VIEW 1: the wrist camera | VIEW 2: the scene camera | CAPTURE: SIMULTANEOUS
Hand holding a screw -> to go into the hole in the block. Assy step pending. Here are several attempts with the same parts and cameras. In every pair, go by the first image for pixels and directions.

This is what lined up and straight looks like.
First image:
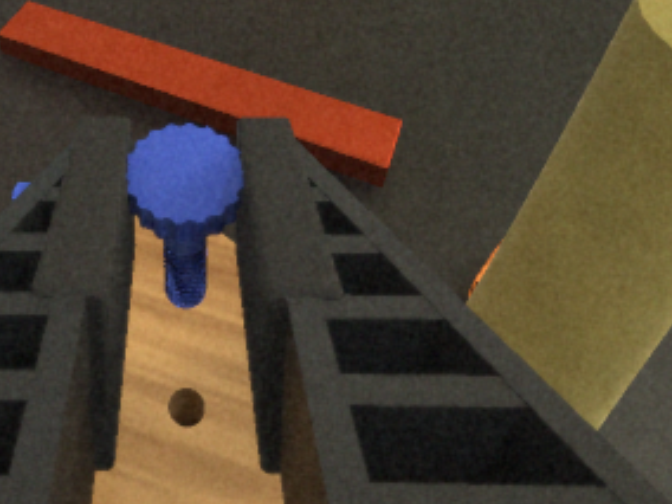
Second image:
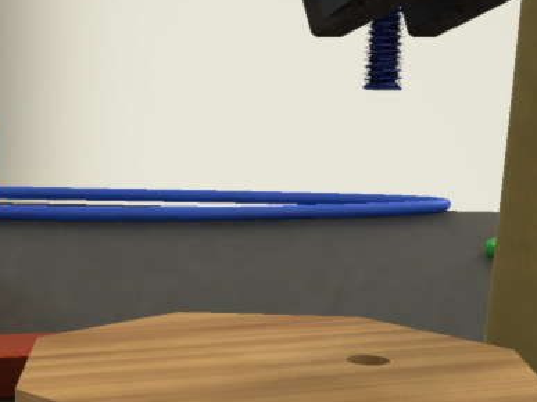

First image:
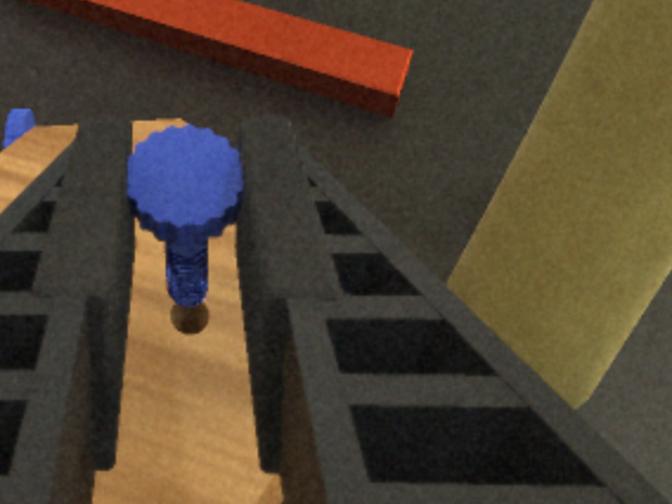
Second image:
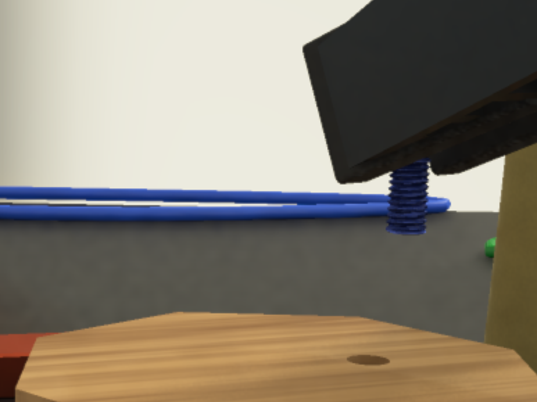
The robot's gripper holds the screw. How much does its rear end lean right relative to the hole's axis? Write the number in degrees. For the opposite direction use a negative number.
-1
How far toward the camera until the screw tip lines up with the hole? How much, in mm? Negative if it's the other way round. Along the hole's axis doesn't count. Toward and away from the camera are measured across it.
-6.3
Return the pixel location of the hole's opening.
(189, 315)
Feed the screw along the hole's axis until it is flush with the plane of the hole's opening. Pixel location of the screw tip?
(187, 353)
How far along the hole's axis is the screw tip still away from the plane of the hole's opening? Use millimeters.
20.5 mm

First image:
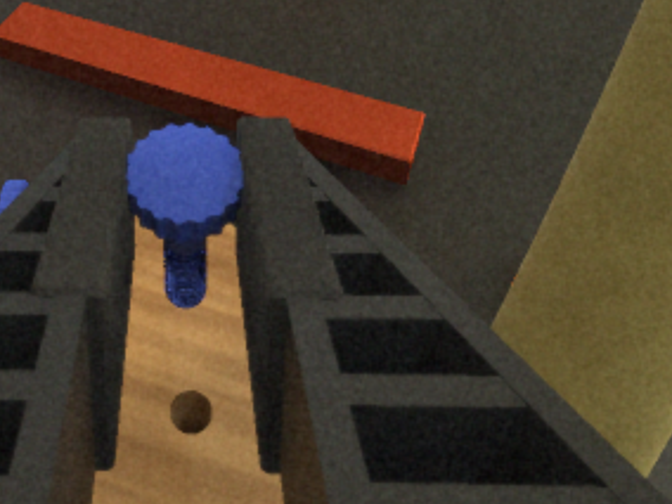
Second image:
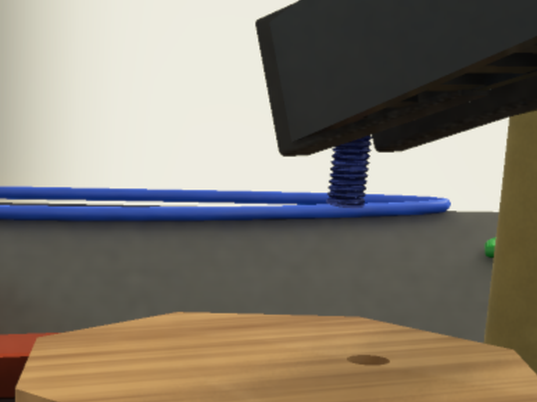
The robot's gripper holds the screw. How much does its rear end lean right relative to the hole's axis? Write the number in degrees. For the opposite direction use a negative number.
1
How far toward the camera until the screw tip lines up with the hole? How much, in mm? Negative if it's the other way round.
6.0
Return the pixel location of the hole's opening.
(191, 411)
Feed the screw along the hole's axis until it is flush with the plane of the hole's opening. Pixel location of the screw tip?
(189, 372)
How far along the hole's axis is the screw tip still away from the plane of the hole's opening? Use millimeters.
22.9 mm

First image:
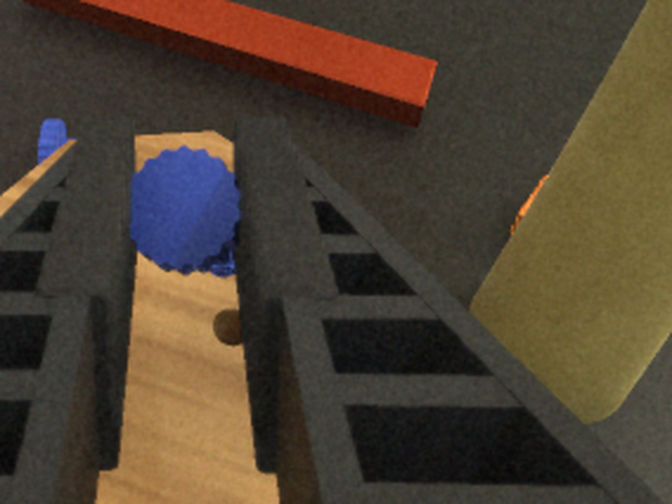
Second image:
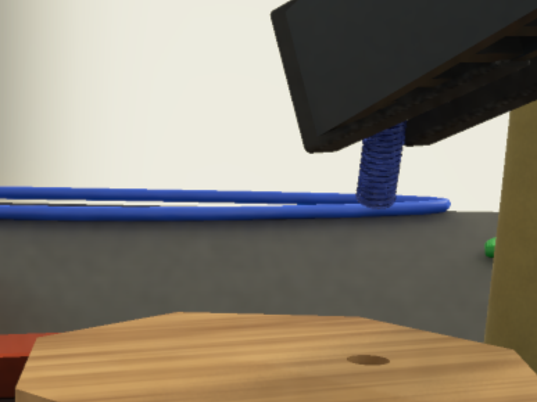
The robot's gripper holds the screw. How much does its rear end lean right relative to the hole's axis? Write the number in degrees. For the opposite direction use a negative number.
-11
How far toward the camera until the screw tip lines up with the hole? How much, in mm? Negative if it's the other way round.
-1.9
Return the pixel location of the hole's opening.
(232, 326)
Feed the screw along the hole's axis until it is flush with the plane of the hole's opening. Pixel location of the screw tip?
(219, 336)
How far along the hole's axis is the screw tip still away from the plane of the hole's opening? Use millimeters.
24.7 mm

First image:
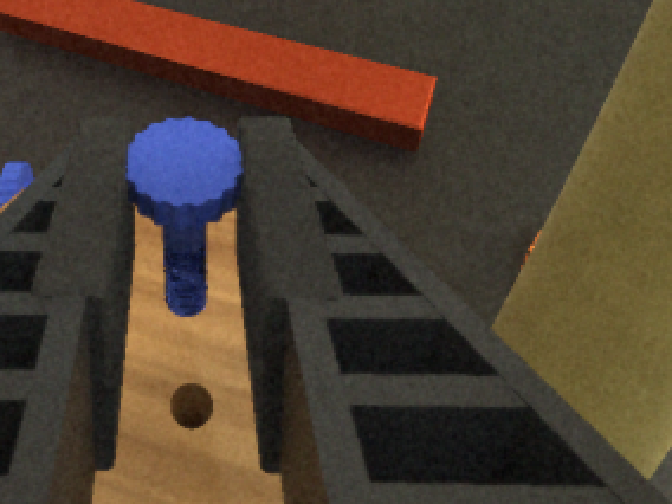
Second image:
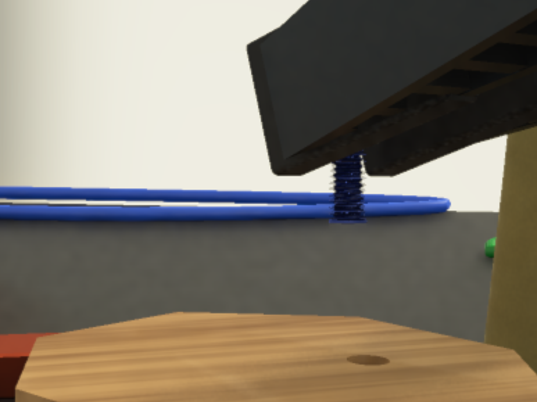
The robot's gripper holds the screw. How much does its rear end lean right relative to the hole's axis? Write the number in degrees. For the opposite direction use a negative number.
4
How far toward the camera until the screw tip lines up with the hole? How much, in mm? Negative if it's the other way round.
6.0
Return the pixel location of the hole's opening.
(191, 405)
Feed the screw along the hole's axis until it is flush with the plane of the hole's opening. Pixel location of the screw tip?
(195, 363)
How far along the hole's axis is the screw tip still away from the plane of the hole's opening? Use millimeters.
20.0 mm
